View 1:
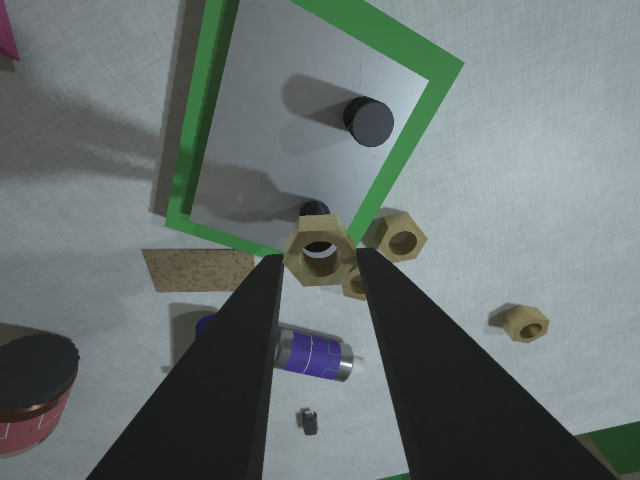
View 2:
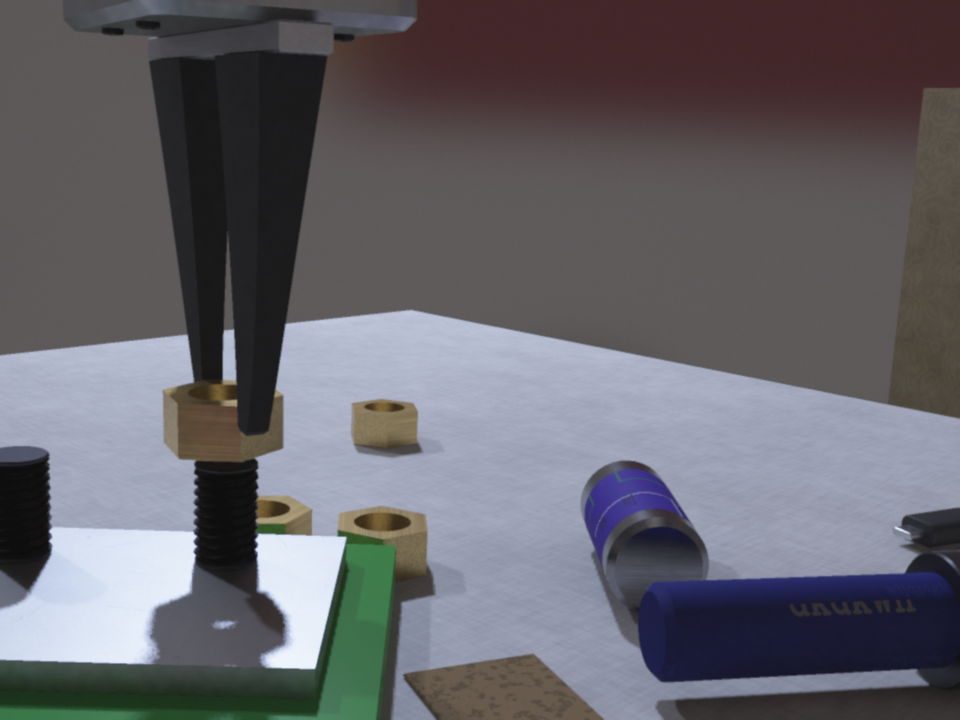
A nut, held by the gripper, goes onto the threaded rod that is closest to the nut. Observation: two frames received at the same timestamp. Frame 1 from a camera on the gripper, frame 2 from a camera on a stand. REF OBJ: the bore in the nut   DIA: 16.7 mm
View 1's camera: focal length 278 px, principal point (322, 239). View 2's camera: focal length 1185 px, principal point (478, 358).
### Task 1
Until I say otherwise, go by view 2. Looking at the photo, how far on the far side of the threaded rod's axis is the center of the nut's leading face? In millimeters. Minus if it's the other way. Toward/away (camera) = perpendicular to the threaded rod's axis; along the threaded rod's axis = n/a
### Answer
0.8
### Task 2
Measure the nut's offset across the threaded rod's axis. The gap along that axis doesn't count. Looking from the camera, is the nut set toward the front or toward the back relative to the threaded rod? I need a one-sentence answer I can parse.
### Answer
It is set toward the back.
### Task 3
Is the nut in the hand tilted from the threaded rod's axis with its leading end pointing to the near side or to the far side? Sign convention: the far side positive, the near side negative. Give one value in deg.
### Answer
1
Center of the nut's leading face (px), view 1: (319, 242)
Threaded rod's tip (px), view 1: (316, 238)
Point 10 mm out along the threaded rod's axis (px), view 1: (317, 251)
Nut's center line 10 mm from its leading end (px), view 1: (320, 254)
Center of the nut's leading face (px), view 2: (223, 446)
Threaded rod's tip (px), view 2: (226, 461)
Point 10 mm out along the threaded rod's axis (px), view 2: (226, 421)
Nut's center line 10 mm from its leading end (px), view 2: (223, 406)
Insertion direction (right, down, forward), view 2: [-0.04, 0.98, 0.19]
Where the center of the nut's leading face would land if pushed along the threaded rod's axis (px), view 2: (223, 460)
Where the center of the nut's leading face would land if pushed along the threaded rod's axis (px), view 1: (318, 237)
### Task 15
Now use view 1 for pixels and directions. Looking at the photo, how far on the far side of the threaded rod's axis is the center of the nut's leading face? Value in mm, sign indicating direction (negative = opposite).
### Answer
-0.4
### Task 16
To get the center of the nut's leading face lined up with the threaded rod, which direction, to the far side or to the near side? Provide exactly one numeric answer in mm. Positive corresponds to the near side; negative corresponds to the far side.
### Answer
-0.4
